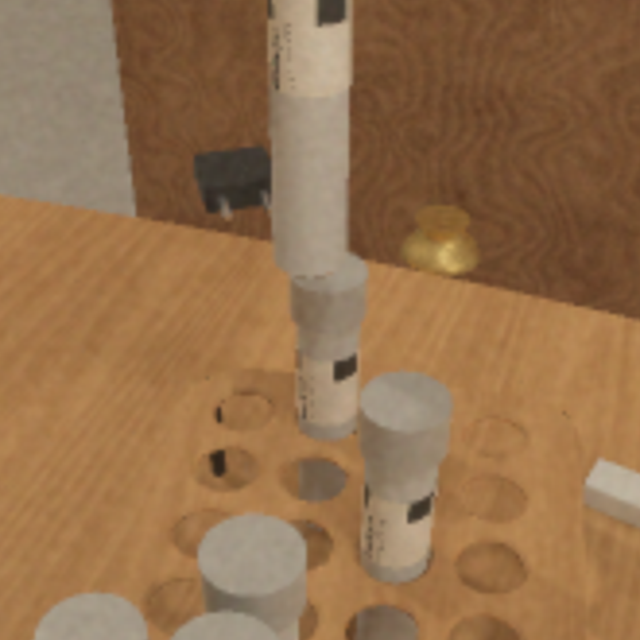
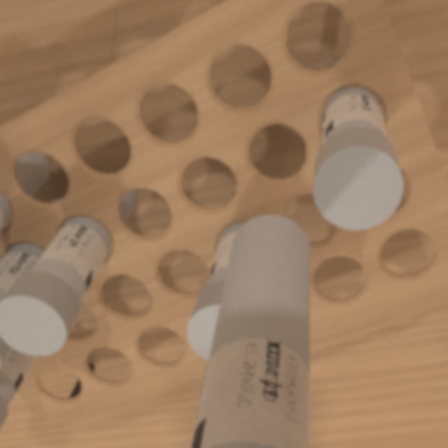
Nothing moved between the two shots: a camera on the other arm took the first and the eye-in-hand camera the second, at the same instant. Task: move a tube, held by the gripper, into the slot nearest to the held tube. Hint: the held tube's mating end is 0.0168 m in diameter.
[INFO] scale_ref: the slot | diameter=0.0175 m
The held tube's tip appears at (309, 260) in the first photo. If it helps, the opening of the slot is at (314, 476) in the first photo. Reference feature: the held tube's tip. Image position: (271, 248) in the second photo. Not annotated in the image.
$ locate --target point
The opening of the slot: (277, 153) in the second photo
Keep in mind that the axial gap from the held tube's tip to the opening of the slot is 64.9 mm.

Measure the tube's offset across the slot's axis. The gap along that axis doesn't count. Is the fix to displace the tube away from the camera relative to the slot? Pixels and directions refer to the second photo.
Yes

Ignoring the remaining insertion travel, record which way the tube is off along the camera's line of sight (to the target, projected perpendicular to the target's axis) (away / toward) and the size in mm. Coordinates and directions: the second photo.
Toward, 3.6 mm
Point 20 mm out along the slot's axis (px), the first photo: (314, 419)
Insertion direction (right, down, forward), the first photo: [0.06, 0.75, 0.66]
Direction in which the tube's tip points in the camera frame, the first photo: [0.04, 0.76, 0.64]
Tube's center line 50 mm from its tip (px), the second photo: (255, 404)
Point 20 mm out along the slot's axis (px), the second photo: (272, 180)
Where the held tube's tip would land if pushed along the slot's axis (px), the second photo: (288, 143)
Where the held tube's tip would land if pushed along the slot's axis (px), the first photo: (311, 464)
